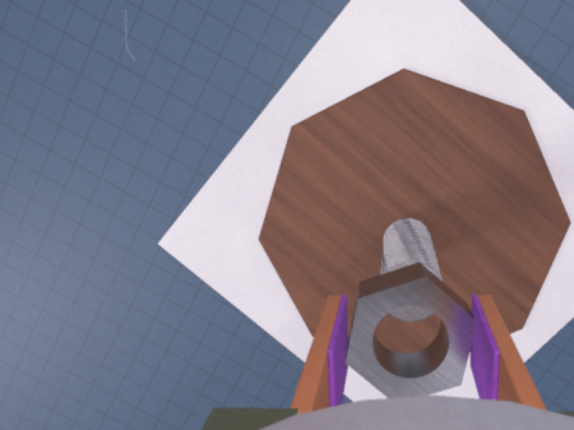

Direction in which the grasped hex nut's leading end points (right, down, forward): [0.01, -0.19, 0.98]
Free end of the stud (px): (411, 293)
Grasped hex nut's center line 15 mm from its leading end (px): (410, 339)
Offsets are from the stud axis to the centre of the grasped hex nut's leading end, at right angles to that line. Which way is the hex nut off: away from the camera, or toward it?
away
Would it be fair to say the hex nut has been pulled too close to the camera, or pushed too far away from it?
pushed
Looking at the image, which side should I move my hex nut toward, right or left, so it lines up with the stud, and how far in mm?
Right, 2.1 mm
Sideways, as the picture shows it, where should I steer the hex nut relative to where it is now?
Further right
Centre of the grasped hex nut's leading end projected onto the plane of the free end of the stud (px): (405, 315)
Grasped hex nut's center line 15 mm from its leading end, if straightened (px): (407, 342)
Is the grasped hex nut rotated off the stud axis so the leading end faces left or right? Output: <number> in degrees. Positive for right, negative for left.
-3
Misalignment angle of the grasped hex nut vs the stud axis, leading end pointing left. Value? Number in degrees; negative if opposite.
+3
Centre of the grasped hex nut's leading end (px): (406, 320)
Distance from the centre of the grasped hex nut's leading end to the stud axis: 7.4 mm
